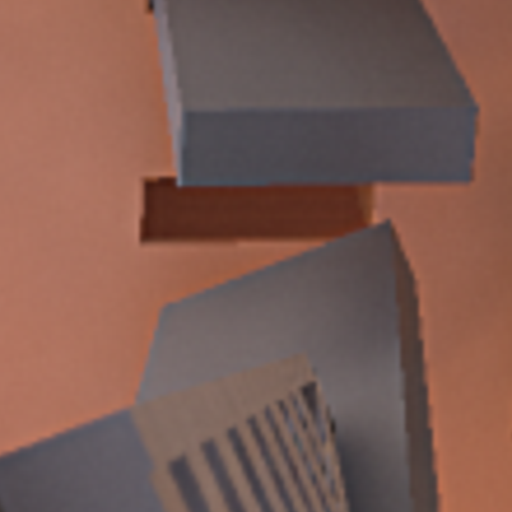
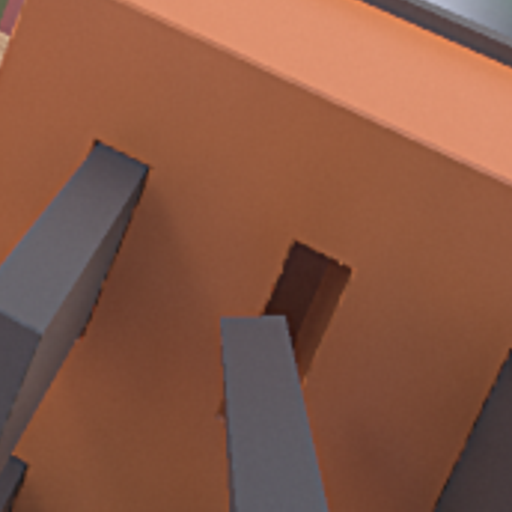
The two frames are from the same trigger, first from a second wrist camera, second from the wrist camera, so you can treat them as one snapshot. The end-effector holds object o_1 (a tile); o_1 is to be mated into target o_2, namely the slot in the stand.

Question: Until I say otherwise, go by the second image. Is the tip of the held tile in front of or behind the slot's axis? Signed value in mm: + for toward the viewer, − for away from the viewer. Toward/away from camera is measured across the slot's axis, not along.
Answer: -0.8
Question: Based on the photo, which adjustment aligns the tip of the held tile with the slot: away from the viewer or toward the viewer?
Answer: toward
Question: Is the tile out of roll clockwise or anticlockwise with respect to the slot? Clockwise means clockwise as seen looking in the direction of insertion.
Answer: anticlockwise
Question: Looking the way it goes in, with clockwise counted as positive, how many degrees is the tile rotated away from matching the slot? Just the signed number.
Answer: -25
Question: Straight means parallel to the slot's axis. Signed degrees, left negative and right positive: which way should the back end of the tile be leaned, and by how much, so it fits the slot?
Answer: -10°
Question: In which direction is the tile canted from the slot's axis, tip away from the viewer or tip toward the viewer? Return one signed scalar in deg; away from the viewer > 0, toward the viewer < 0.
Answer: 8
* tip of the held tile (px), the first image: (288, 292)
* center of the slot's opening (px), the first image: (260, 209)
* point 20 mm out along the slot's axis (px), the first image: (286, 322)
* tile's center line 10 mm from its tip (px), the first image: (284, 338)
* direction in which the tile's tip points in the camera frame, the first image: [0.00, -0.18, 0.98]
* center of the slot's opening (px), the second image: (284, 345)
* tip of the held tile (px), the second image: (258, 431)
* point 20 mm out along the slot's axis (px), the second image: (257, 463)
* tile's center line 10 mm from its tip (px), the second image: (266, 494)
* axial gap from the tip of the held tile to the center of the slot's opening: 14.4 mm
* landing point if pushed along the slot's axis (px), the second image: (277, 350)
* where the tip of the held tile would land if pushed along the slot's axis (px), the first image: (270, 213)
